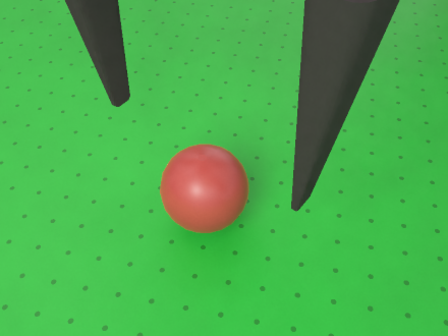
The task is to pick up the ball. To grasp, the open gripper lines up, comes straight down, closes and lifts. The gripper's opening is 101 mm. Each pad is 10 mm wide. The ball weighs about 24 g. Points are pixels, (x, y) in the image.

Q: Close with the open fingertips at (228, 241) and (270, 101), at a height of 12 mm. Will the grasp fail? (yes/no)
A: yes
